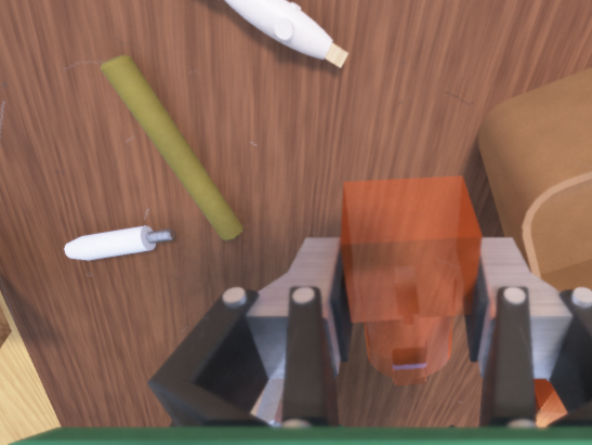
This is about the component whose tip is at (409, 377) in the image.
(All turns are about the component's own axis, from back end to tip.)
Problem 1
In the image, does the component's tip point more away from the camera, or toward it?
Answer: away

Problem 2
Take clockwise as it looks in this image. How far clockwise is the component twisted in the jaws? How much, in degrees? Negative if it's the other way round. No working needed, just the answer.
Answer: -5

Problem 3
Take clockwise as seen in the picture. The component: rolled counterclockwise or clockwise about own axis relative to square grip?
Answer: counterclockwise
